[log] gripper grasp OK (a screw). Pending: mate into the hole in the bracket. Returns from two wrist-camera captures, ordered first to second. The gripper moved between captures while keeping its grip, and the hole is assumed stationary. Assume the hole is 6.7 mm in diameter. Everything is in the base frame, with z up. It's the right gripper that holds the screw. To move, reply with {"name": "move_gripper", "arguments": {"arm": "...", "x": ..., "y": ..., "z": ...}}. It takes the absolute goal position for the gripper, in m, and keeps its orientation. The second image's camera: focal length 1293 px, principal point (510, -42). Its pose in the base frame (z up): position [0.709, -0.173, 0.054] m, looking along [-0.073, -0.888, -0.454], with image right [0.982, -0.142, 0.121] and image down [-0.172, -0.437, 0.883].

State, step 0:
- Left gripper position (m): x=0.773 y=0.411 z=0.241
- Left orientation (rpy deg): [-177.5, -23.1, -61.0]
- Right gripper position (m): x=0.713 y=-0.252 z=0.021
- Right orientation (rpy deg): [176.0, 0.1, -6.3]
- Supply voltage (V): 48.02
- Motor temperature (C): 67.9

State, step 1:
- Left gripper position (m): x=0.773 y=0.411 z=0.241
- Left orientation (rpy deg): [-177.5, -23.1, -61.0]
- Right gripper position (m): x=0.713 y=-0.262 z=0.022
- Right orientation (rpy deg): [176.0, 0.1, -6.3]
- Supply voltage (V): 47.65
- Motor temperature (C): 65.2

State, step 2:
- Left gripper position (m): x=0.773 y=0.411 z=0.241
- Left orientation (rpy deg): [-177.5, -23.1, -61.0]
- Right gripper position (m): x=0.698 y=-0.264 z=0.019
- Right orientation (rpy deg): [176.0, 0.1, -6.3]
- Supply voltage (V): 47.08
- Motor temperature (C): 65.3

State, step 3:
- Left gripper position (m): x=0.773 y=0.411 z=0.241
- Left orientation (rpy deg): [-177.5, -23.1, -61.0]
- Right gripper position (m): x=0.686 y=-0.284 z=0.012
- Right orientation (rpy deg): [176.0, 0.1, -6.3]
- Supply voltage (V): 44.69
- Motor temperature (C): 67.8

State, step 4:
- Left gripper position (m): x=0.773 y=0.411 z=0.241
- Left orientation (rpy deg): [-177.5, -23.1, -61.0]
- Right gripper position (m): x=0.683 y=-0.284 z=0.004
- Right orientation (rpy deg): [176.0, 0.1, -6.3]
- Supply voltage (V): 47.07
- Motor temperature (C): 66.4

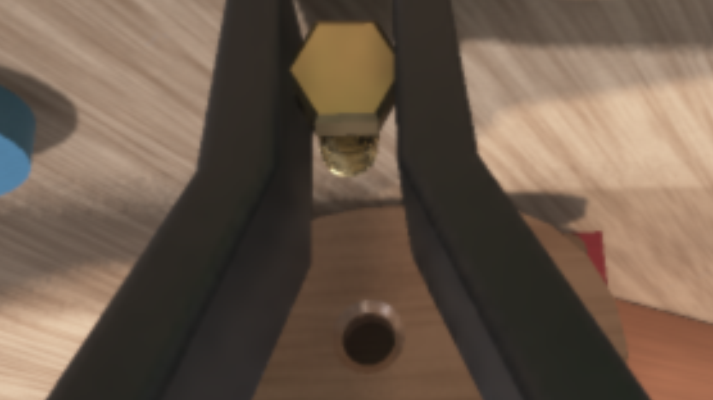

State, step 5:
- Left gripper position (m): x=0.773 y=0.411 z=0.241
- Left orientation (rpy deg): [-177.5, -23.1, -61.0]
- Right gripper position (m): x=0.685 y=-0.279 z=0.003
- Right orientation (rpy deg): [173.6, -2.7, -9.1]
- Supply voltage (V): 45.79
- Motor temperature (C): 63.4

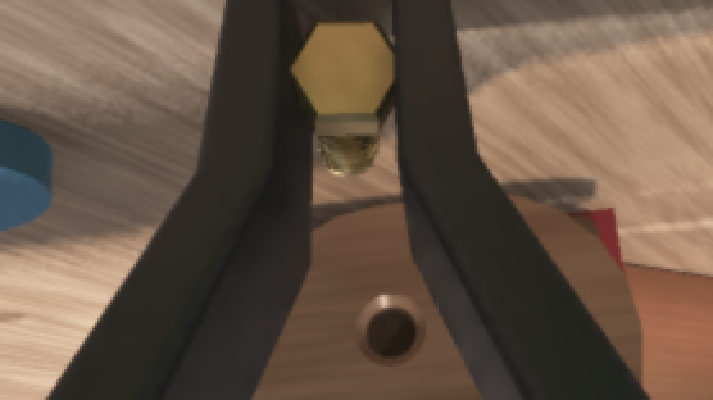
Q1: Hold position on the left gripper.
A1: {"name": "move_gripper", "arguments": {"arm": "left", "x": 0.773, "y": 0.411, "z": 0.241}}
